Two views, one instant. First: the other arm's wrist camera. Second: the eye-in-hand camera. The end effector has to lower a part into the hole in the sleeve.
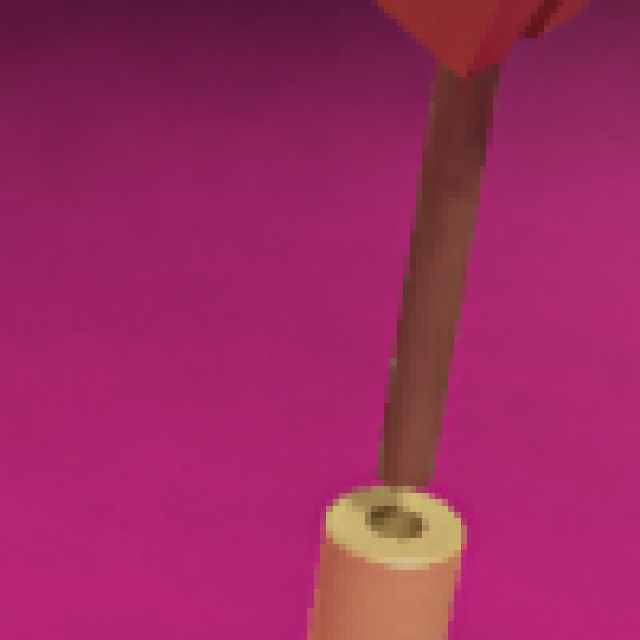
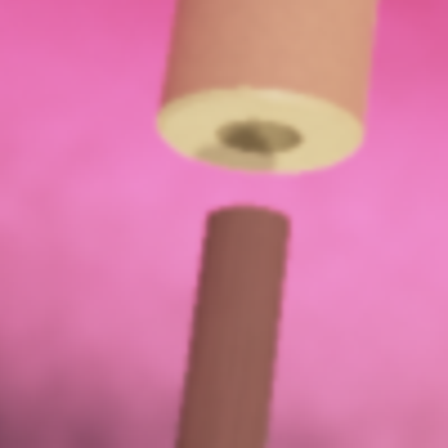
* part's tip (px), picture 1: [403, 475]
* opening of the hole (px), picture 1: [395, 522]
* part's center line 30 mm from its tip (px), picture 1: [457, 136]
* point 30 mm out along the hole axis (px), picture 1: [451, 192]
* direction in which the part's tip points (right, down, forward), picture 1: [-0.02, 0.79, 0.61]
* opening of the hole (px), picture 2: [259, 136]
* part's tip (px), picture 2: [248, 219]
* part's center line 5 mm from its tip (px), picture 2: [237, 313]
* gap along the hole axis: 4.7 mm
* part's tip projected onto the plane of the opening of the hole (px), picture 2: [259, 136]
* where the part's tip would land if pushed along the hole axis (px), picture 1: [395, 522]
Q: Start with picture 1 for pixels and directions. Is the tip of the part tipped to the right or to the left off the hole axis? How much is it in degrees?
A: 0°
